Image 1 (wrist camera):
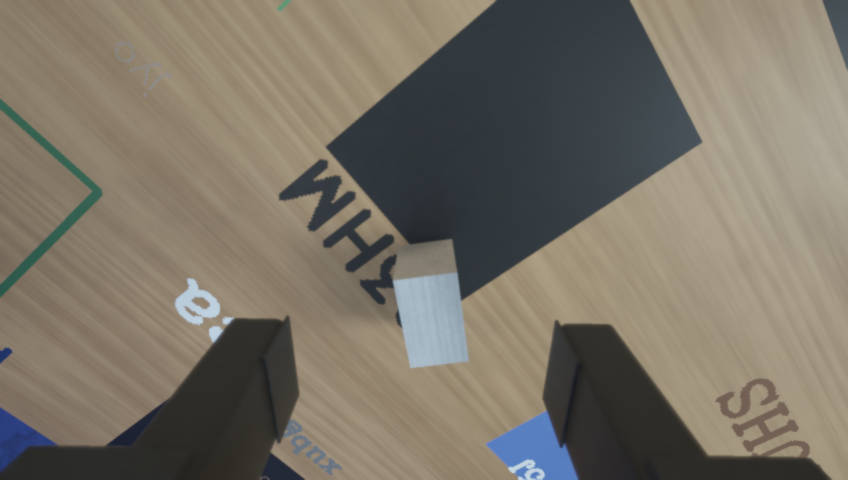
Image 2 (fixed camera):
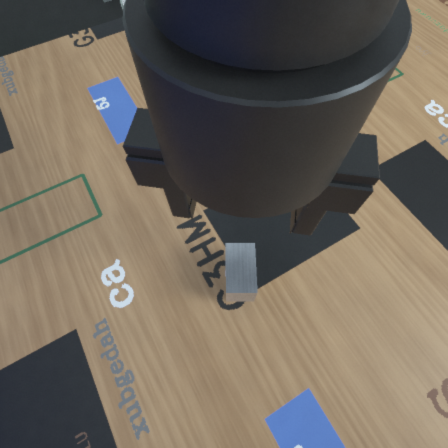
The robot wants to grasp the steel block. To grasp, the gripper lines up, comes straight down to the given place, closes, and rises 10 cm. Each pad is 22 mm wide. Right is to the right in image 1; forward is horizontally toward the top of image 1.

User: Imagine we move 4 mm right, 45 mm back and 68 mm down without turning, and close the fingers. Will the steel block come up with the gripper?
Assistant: Yes
